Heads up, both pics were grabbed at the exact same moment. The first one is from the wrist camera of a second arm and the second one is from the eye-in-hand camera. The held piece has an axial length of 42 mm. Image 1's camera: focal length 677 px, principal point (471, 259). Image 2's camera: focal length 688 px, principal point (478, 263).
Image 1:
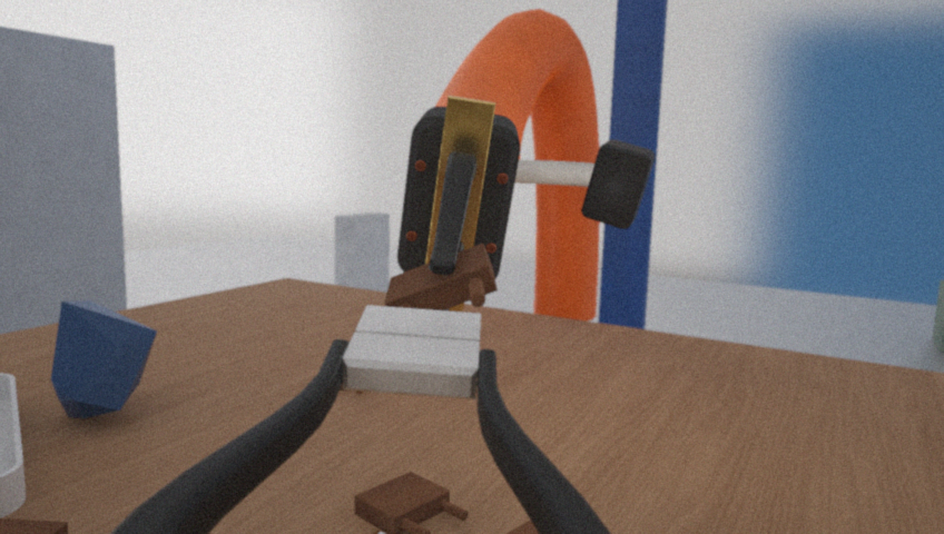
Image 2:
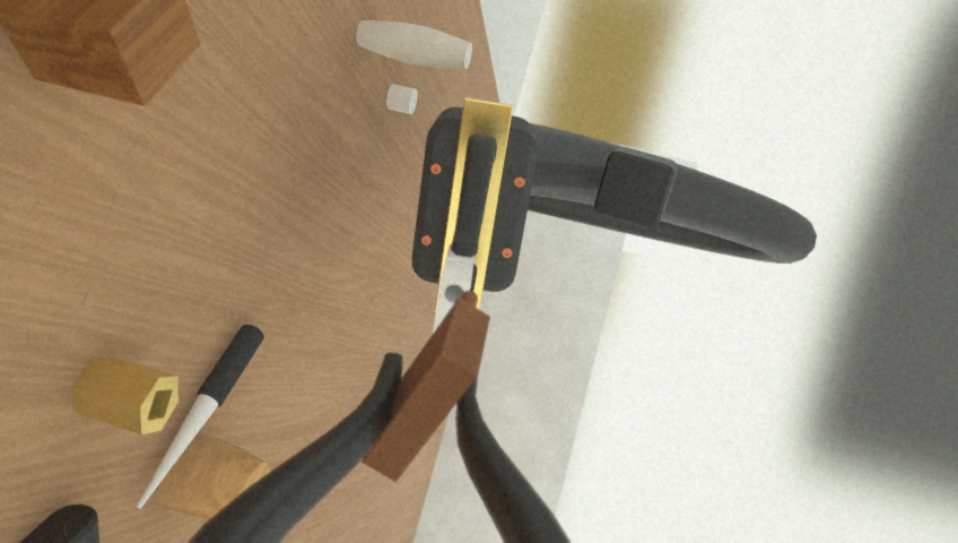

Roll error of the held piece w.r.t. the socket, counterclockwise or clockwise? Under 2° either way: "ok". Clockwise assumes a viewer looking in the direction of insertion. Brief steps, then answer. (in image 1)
Across its leading end, its midline runs from (396, 330) to (485, 297)
Matched to the socket, that would run from (393, 311) to (487, 316)
So it's rolled about 24° clockwise
=> clockwise
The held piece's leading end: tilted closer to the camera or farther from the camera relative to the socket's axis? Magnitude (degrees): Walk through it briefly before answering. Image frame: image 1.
Leading end at (440, 314)
30 mm back along its center line: (441, 282)
If it were straight, that would be at (447, 277)
The difference has a component of 6.1 px farther from the camera
At about 2.82 px/mm, that's 6.1 / 2.82 = 2.2 mm
Its tail end leans asin(2.2 / 30) = 4° that way, so its leading end points closer to the camera
=> 4° closer
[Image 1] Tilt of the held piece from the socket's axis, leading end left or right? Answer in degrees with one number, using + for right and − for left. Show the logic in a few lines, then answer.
Leading end at (440, 314)
30 mm back along its center line: (441, 282)
If it were straight, that would be at (447, 277)
The difference has a component of 5.1 px left
At about 3.02 px/mm, that's 5.1 / 3.02 = 1.7 mm
Its tail end leans asin(1.7 / 30) = 3° that way, so its leading end points right
=> 3
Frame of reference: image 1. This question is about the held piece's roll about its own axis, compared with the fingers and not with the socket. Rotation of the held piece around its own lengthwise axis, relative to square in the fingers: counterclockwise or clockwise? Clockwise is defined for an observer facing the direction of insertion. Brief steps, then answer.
Across its leading end, its midline runs from (396, 330) to (485, 297)
Square in the fingers, that would run from (393, 308) to (487, 319)
So it's rolled about 29° clockwise
=> clockwise
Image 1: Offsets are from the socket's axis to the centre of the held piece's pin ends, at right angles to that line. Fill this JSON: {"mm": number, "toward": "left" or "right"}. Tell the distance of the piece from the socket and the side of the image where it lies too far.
{"mm": 4.3, "toward": "right"}
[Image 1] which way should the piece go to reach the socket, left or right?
left
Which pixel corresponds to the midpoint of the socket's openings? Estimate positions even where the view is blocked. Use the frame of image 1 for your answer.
(423, 323)
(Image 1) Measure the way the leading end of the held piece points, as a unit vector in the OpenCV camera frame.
[0.04, 0.27, -0.96]
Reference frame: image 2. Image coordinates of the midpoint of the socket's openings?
(448, 331)
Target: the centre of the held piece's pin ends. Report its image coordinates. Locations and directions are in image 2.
(447, 329)
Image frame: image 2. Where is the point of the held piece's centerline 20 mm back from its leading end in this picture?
(434, 367)
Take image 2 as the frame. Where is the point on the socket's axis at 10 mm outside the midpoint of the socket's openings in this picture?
(445, 347)
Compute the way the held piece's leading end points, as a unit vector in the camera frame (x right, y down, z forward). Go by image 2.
[0.11, -0.37, 0.92]
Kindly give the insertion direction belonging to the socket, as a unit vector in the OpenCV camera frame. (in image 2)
[0.03, -0.32, 0.95]
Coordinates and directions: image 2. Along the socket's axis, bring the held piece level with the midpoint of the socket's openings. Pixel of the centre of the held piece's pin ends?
(449, 317)
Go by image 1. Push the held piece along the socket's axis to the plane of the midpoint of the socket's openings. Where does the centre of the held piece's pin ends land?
(438, 325)
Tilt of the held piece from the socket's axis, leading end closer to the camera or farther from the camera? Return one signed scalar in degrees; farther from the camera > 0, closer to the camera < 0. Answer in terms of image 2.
-4
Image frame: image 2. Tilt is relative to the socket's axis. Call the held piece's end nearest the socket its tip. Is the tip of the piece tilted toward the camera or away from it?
toward
